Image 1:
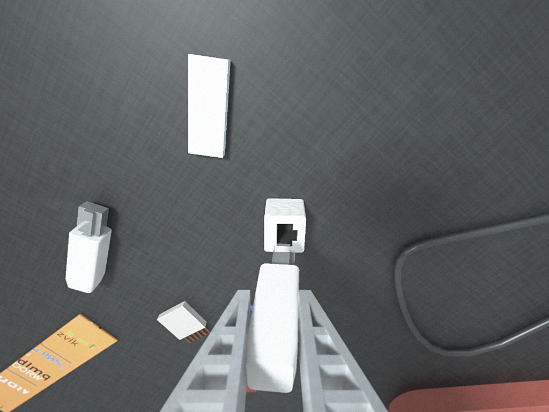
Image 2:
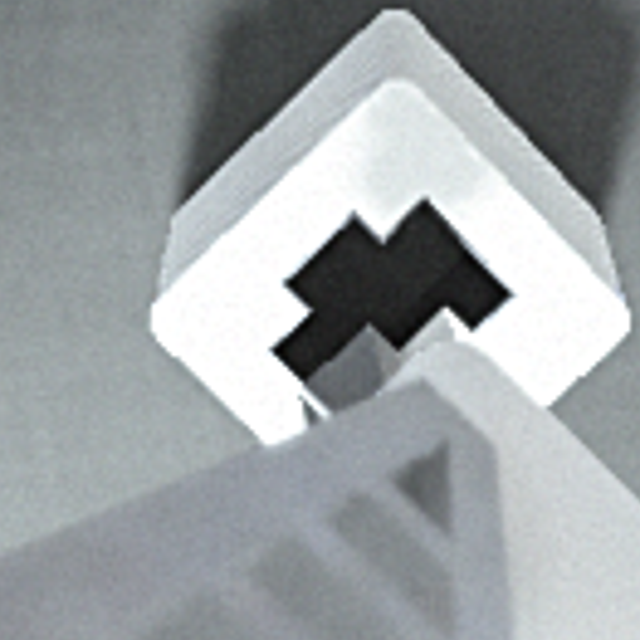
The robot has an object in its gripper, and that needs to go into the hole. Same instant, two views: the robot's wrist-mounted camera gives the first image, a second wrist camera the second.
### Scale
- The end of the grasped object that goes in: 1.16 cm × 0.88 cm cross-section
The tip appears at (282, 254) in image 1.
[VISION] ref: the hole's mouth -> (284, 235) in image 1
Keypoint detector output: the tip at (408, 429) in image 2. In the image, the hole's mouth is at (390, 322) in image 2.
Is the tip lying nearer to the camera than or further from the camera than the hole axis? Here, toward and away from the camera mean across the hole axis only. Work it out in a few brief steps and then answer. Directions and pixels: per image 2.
Image 2: tip at (408, 429), hole at (390, 322)
Image 1: tip at (282, 254), hole at (284, 235)
Let g be the gap along the axis, d the offset away from image 2's camera, and s the offset to the right in image 2
s ≈ 0.8 mm
In image 2 it looks 5.4 mm out along the axis: 0.3 g + 0.95 d - 0.01 s = 5.4
In image 1 it looks 8.1 mm out along the axis: 0.53 g - 0.59 d + 0.61 s = 8.1
Solving: g = 15.3 mm, d = 0.9 mm
Answer: further
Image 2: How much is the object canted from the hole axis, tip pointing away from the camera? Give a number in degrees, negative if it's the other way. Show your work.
If it were straight, the object would be seen about 20° from end-on
It's seen about 21° from end-on
Its tail end leans 21 - 20 = 1° further from the camera, so its tip points nearer to the camera
Answer: -1
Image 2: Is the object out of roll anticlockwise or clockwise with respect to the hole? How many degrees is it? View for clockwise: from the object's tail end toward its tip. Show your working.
Across its tip, its midline runs from (328, 506) to (490, 350)
Matched to the hole, that would run from (327, 505) to (490, 351)
So it's rolled about 1° anticlockwise
Answer: 1° anticlockwise
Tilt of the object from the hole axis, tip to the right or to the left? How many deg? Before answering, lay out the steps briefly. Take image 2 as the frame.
Tip at (408, 429)
10 mm back along its center line: (429, 500)
If it were straight, that would be at (411, 500)
The difference has a component of 17.8 px to the right
At about 20.92 px/mm, that's 17.8 / 20.92 = 0.9 mm
Its tail end leans asin(0.9 / 10) = 5° that way, so its tip points to the left
Answer: 5° left
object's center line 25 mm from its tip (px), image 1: (277, 298)
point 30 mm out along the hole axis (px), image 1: (284, 276)
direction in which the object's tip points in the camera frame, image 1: [0.09, -0.50, 0.86]
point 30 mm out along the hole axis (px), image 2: (395, 521)
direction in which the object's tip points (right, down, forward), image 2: [-0.11, -0.46, 0.88]
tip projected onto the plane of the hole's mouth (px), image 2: (404, 336)
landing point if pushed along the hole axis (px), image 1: (282, 235)
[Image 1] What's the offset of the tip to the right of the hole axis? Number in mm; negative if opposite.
-1.1
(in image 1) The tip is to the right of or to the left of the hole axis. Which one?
left
